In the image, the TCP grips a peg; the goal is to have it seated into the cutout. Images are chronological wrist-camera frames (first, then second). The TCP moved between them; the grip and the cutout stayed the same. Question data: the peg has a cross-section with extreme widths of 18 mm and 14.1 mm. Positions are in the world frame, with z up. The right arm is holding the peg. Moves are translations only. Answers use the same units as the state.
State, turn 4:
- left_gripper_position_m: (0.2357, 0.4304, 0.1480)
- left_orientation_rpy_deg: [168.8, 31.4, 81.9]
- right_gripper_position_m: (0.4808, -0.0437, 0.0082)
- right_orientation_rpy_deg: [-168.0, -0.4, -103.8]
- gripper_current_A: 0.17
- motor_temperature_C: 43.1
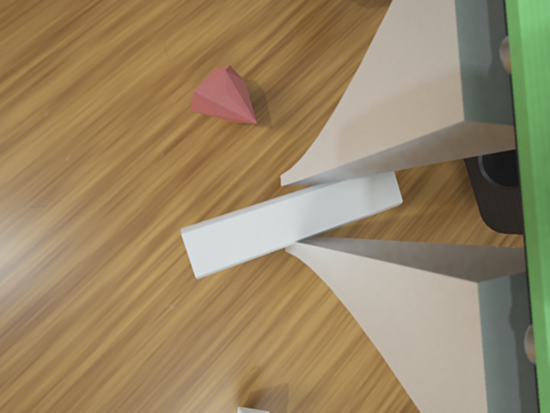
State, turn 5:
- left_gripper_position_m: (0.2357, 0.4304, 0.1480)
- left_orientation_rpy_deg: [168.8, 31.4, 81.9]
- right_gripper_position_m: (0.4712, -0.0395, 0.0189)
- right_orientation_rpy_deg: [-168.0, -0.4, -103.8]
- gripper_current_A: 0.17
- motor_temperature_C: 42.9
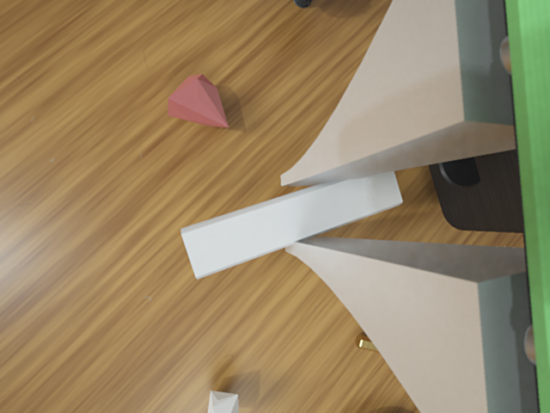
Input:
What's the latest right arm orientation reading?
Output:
[-168.0, -0.4, -103.8]
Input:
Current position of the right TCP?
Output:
(0.4712, -0.0395, 0.0189)
